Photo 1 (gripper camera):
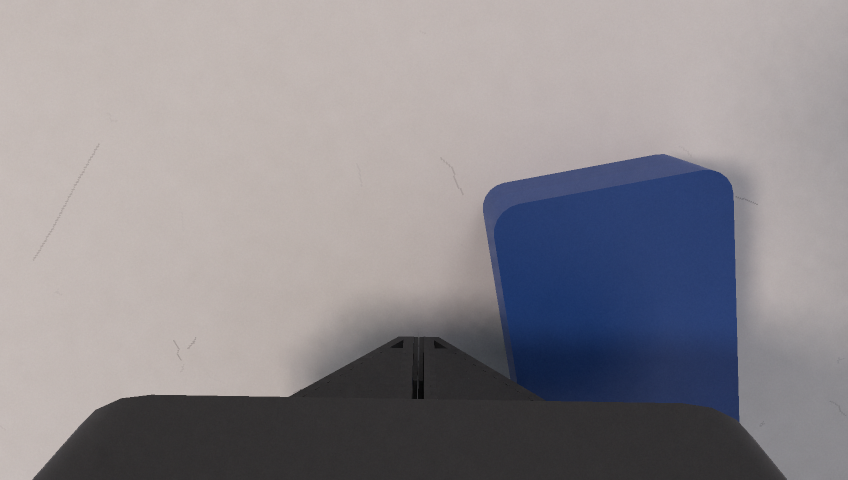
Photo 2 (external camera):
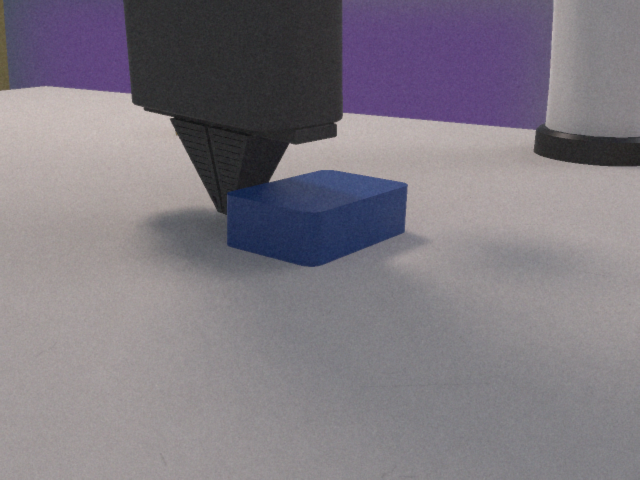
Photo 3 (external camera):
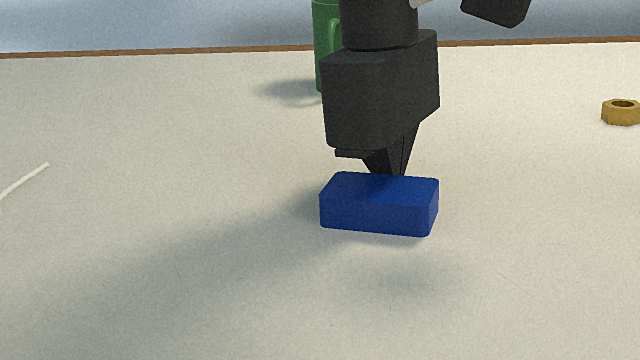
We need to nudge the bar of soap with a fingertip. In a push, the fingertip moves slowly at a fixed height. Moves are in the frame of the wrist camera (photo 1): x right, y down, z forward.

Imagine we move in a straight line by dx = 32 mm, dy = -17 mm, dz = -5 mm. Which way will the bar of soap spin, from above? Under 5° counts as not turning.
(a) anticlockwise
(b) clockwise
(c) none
b
